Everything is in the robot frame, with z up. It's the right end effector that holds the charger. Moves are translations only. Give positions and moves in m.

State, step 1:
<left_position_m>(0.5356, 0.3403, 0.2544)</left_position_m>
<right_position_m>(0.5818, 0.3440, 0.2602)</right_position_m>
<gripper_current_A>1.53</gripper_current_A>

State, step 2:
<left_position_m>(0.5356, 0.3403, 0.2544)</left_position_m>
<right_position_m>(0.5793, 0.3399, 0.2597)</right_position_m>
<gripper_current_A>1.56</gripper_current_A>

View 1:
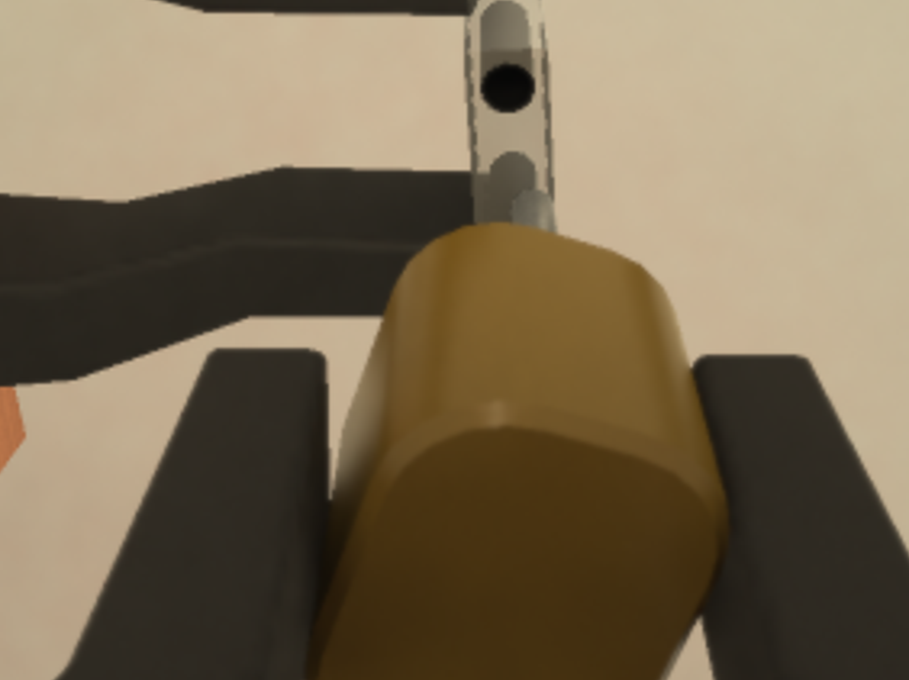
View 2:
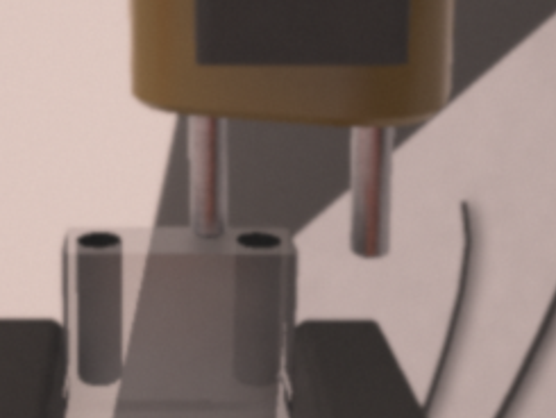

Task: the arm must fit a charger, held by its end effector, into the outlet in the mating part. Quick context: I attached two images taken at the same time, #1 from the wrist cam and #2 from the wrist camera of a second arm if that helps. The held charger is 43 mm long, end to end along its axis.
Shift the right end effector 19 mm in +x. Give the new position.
(0.5983, 0.3399, 0.2597)
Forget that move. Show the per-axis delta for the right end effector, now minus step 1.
(-0.0025, -0.0041, -0.0005)
